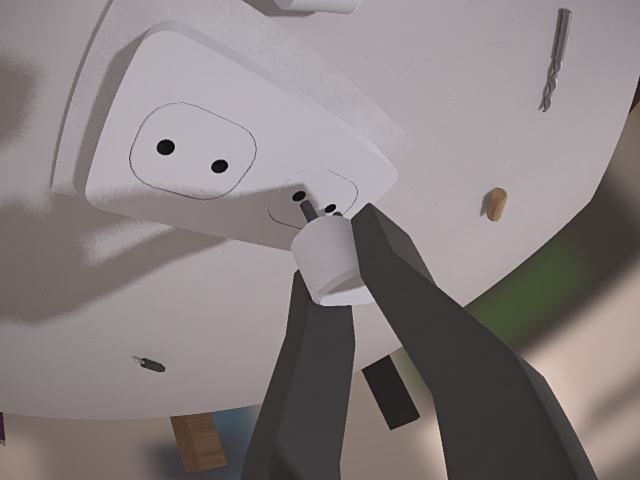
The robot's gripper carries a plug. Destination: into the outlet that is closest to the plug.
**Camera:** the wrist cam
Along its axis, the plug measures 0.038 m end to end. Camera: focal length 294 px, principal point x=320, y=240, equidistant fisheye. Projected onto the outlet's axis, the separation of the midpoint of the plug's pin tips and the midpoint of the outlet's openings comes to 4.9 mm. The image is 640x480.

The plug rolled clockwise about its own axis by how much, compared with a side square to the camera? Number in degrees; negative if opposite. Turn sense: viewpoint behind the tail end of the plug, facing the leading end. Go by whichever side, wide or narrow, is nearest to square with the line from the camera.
-28
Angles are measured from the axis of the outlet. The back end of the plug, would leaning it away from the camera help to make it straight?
No
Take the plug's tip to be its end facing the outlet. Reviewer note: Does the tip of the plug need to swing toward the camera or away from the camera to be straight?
The tip needs to swing 2° away from the camera.
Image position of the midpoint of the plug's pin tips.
x=321, y=209
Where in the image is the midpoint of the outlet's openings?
x=315, y=202
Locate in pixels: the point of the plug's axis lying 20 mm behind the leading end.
x=342, y=248
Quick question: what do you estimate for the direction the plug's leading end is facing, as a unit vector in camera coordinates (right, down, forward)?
[-0.39, -0.77, 0.50]
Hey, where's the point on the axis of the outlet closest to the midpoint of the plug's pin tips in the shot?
x=320, y=211
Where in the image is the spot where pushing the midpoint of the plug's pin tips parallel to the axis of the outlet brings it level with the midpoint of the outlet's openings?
x=316, y=200
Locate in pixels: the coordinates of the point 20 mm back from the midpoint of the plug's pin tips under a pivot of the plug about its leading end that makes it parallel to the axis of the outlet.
x=341, y=247
